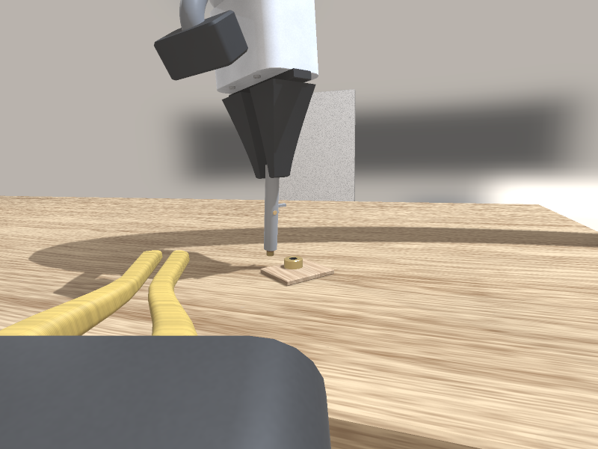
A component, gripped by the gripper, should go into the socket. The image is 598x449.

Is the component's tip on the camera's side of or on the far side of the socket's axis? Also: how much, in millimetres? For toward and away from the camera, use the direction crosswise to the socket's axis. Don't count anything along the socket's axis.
Unclear from this view: somewhere between 3.0 mm to the far side and 16.0 mm to the far side. A closer look or another angle would help.
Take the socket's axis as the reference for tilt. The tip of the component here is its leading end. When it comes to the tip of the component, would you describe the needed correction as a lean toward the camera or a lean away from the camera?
Toward
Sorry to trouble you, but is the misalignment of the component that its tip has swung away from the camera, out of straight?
Yes
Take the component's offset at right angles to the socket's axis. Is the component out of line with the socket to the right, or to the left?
left
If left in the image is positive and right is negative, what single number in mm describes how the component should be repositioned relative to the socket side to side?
-18.7 mm
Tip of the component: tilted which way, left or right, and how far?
4° to the left
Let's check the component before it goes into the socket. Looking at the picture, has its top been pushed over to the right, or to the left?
Right
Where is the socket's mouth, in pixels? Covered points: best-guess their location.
(293, 258)
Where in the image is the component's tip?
(270, 255)
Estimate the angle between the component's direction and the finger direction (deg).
12°
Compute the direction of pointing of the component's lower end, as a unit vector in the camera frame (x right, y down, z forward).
[-0.05, 0.95, 0.30]
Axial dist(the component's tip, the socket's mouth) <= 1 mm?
Yes
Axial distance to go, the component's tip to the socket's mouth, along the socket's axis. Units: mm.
0.6 mm
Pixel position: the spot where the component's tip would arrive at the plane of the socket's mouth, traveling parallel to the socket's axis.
(270, 255)
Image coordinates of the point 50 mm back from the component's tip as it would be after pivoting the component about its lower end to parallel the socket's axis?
(267, 194)
